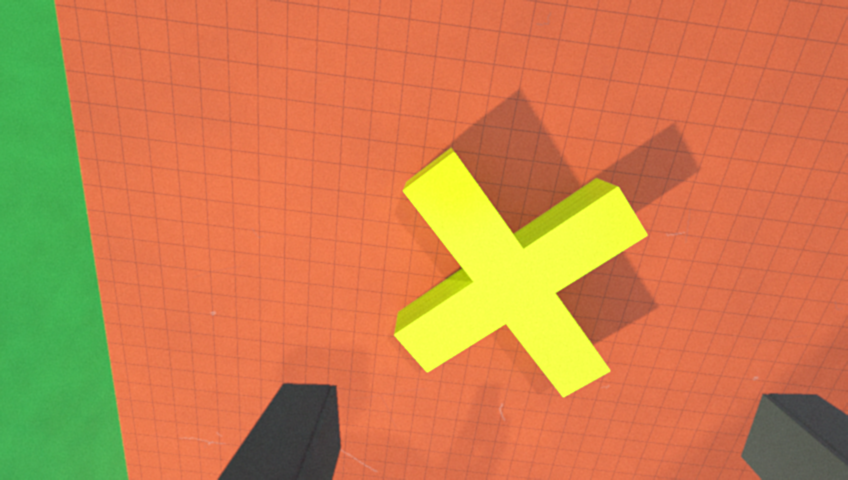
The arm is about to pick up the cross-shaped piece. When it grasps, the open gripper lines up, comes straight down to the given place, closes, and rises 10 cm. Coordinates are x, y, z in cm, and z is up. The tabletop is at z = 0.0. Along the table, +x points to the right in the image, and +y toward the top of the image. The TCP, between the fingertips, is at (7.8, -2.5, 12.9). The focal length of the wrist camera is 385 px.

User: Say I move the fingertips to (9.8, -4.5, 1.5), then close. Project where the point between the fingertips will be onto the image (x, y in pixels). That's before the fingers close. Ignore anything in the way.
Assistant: (517, 279)

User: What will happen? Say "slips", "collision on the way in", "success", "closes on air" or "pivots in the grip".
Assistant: success
